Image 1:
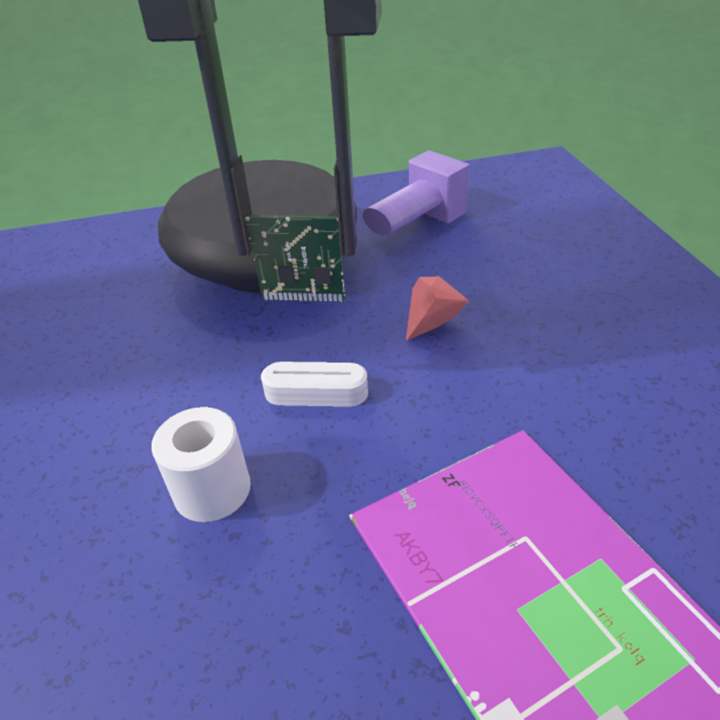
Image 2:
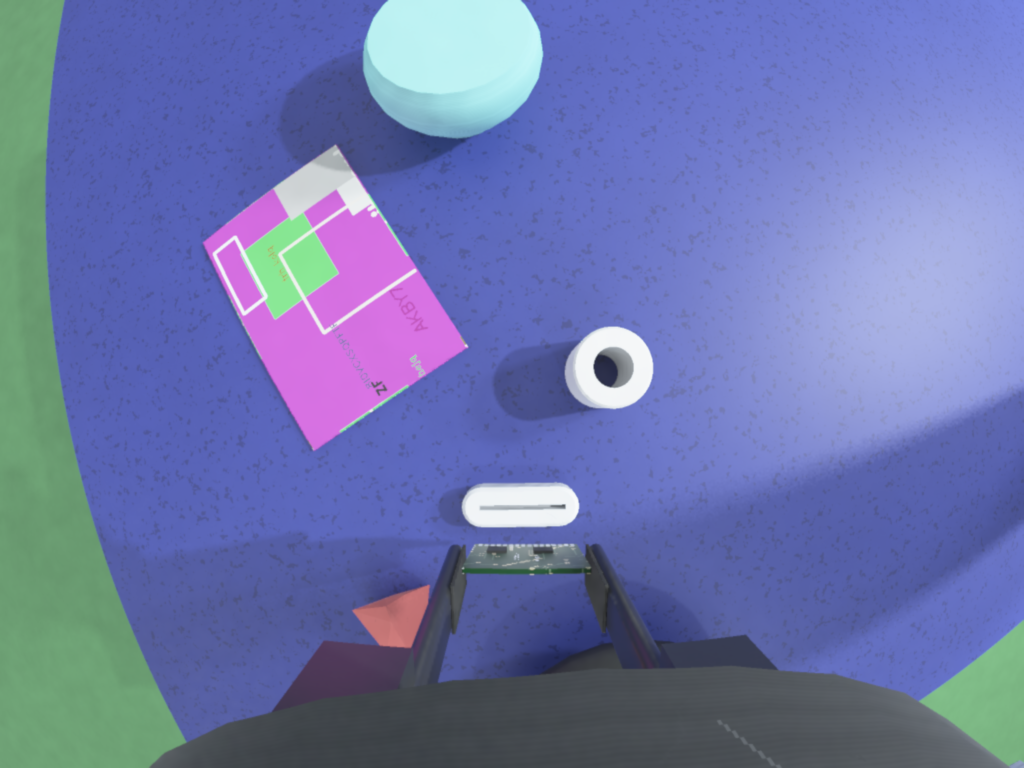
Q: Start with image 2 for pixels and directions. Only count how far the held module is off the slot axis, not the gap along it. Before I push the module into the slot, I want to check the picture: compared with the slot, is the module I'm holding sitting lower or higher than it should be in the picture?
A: lower

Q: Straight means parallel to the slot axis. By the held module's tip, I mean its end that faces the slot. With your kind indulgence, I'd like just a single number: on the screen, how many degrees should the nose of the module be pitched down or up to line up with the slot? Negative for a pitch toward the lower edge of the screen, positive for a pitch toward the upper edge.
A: +5°

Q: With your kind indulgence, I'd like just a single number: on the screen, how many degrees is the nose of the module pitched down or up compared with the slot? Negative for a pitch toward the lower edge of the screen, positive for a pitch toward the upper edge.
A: -5°

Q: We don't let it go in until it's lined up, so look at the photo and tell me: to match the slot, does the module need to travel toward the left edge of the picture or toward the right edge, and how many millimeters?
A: Toward the left edge, 0.6 mm

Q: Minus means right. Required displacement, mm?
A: 0.6 mm

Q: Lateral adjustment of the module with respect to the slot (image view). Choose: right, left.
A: Left
